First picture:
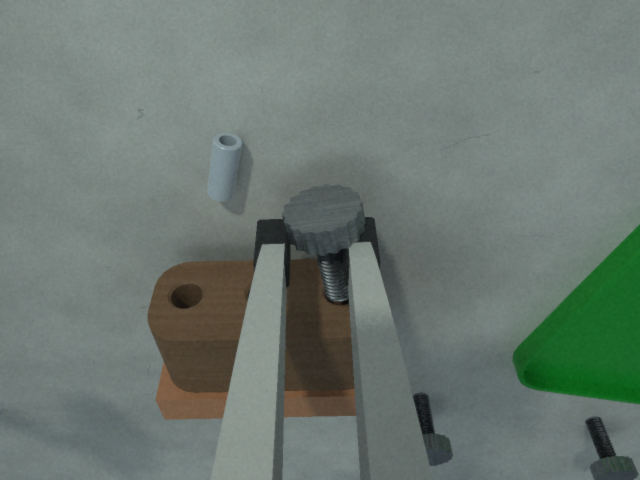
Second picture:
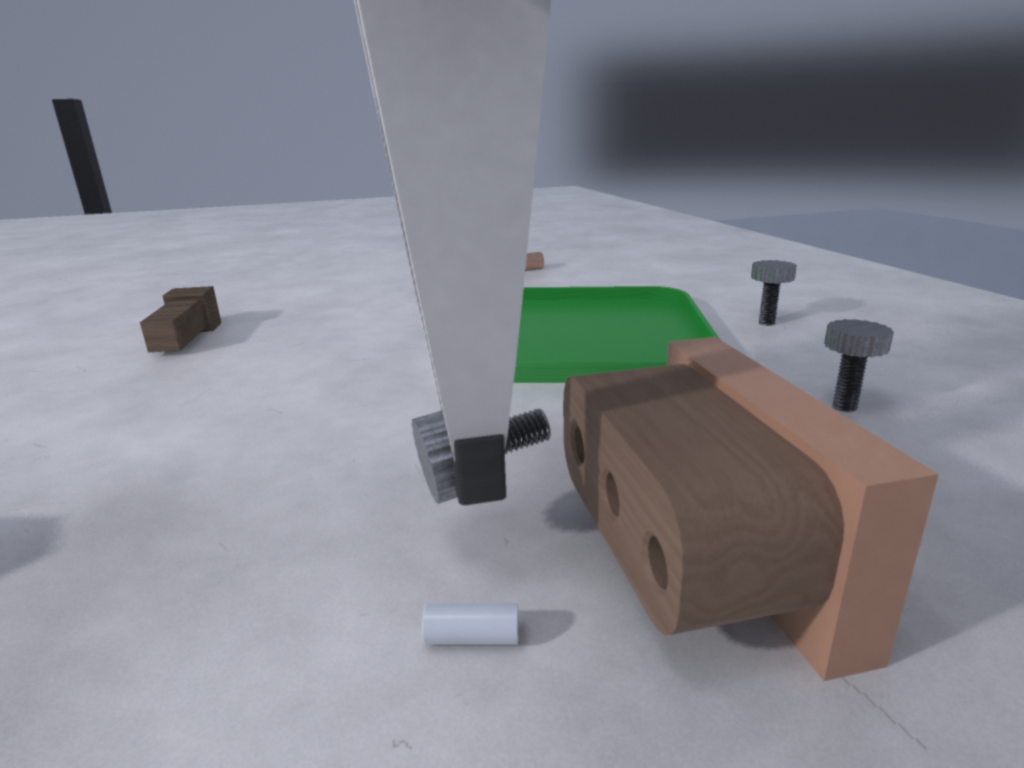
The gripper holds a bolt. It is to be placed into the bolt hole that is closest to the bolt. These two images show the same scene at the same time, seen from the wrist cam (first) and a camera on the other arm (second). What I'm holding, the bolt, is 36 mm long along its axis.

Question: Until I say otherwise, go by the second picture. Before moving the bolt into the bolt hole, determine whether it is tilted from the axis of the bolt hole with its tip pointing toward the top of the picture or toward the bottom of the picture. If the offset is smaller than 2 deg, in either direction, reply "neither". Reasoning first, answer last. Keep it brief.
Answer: Tip at [544, 424]
30 mm back along its center line: [444, 455]
If it were straight, that would be at [439, 437]
The difference has a component of 18.6 px toward the bottom of the picture
At about 3.64 px/mm, that's 18.6 / 3.64 = 5.1 mm
Its tail end leans asin(5.1 / 30) = 10° that way, so its tip points toward the top of the picture
=> Up
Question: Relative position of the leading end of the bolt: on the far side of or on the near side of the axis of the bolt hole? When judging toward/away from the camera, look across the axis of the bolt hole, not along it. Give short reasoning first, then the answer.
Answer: The second picture: tip at [544, 424], bolt hole at [577, 444]
The first picture: tip at [339, 291], bolt hole at [339, 290]
Let g be the gap along the axis, d the offset away from the second picture's camera, and s the offset downward in the second picture
s ≈ -7.2 mm
In the second picture it looks 8.6 mm out along the axis: 0.96 g + 0.27 d + 0.01 s = 8.6
In the first picture it looks 0.0 mm across the axis (right is positive): 0.84 d - 0.54 s = 0.0
Solving: g = 10.3 mm, d = -4.6 mm
=> Near side
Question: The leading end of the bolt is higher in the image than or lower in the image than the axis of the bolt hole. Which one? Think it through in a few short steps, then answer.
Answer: Tip at [544, 424], bolt hole at [577, 444]
Gap along the axis ≈ 10.2 mm
Pushed straight in, it lands at [578, 419]
Its miss has a component of 24.7 px toward the top of the picture
Scale that way ≈ 3.42 px/mm
Offset = 24.7 / 3.42 = 7.2 mm
=> Higher
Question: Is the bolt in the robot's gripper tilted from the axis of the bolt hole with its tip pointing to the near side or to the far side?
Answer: Far side
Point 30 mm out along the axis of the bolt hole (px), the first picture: [341, 232]
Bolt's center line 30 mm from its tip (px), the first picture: [325, 222]
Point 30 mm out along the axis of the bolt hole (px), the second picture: [477, 458]
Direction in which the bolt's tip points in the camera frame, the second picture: [0.92, -0.27, 0.29]
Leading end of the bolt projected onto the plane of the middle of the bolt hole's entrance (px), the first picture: [339, 310]
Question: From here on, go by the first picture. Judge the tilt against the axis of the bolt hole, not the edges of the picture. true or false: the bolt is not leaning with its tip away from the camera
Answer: true
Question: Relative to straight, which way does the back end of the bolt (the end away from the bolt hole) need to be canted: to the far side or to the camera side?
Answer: Camera side
